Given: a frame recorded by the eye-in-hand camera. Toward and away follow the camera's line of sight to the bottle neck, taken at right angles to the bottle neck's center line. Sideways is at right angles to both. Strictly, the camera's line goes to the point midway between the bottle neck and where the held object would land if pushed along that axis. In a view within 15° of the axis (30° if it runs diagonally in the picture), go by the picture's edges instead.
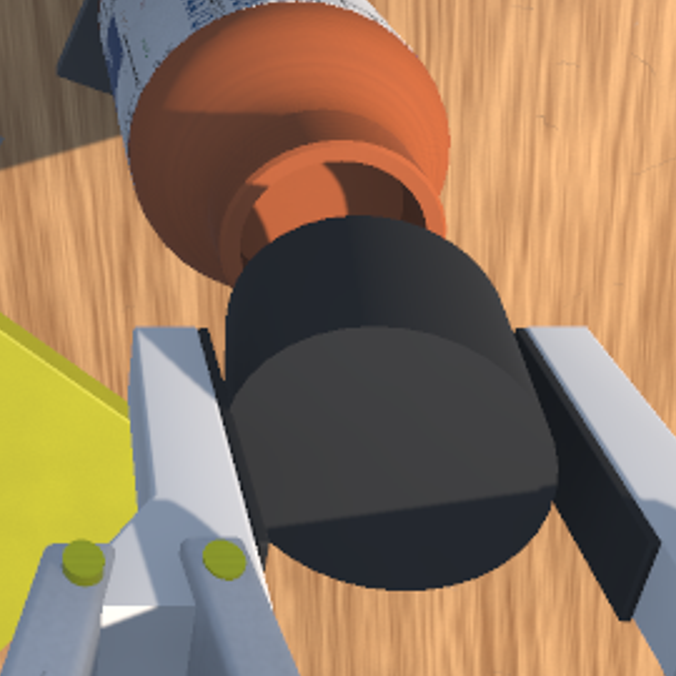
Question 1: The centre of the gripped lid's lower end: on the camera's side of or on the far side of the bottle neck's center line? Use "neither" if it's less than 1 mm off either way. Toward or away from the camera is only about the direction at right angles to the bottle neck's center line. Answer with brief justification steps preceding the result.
Leading end at [362, 333], bottle neck at [333, 243]
Gap along the axis ≈ 16.3 mm
Pushed straight on, it lands at [332, 271]
Its miss has a component of 25.7 px away from the camera
Scale that way ≈ 5.49 px/mm
Offset = 25.7 / 5.49 = 4.7 mm
Answer: far side
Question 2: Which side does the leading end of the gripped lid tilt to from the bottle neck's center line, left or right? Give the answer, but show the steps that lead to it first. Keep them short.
Leading end at [362, 333]
20 mm back along its center line: [377, 424]
If it were straight, that would be at [408, 428]
The difference has a component of 26.3 px left
At about 7.88 px/mm, that's 26.3 / 7.88 = 3.3 mm
Its rear end leans asin(3.3 / 20) = 9° that way, so its leading end points right
Answer: right
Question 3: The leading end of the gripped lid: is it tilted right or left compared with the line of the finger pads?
right
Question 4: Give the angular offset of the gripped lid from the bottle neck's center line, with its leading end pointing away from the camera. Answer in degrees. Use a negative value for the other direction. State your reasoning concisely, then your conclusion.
Leading end at [362, 333]
20 mm back along its center line: [377, 424]
If it were straight, that would be at [408, 428]
The difference has a component of 12.6 px towards the camera
At about 6.44 px/mm, that's 12.6 / 6.44 = 2.0 mm
Its rear end leans asin(2.0 / 20) = 6° that way, so its leading end points away from the camera
Answer: +6
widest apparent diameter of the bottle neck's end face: 221 px
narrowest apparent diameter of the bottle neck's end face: 186 px
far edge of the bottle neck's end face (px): [373, 325]
